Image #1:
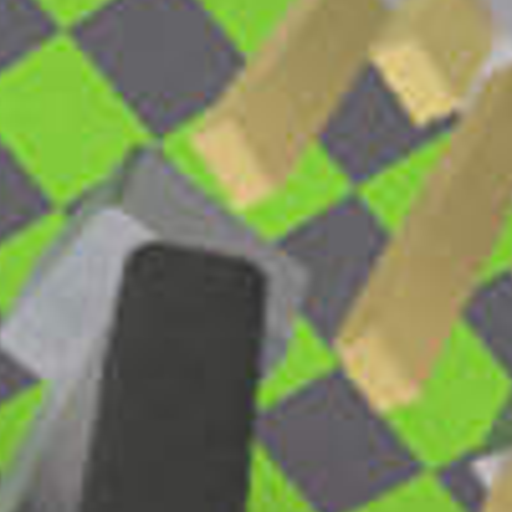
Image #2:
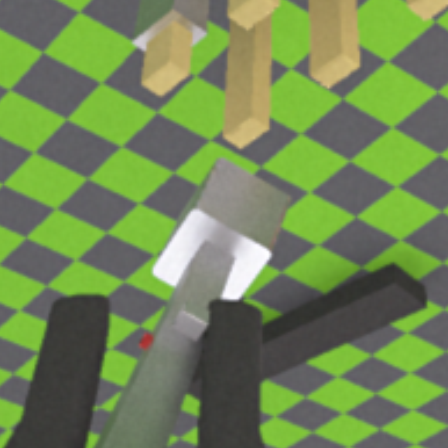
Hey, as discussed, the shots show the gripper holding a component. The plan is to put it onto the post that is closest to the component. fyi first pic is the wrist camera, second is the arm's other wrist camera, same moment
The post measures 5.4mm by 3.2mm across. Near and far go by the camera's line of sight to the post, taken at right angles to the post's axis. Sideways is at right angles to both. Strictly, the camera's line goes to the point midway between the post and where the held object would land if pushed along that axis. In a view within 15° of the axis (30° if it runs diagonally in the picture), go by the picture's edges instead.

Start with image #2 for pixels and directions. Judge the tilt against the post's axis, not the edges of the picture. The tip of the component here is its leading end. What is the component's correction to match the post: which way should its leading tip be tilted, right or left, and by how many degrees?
Left, 14 degrees
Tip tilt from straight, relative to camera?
11° away from the camera.
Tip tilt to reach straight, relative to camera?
11° toward the camera.
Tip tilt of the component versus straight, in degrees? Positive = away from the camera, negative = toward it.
+11°
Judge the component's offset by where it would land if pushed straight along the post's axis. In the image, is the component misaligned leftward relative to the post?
Yes
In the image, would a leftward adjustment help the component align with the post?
No
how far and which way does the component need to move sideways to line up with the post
1.0 mm right
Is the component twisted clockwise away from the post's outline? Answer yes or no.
No
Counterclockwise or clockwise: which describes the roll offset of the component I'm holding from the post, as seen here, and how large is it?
Counterclockwise, 18°.
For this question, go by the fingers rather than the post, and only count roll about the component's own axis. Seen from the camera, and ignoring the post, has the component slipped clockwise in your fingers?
Yes
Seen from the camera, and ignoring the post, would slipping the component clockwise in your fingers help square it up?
No
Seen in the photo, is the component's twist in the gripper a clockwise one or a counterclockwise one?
It's a clockwise twist.
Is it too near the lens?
Yes
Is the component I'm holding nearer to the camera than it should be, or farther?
It's nearer than it should be.
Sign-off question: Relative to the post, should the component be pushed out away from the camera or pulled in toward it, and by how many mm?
Out away from the camera, 0.8 mm
